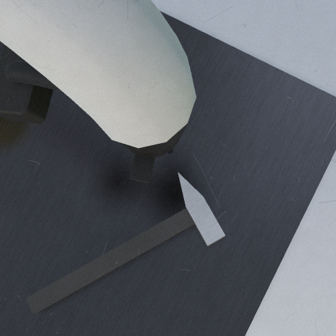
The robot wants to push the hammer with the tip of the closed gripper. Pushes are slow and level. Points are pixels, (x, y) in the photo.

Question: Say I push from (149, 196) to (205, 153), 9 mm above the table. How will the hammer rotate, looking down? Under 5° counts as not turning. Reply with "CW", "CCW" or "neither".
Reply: CW
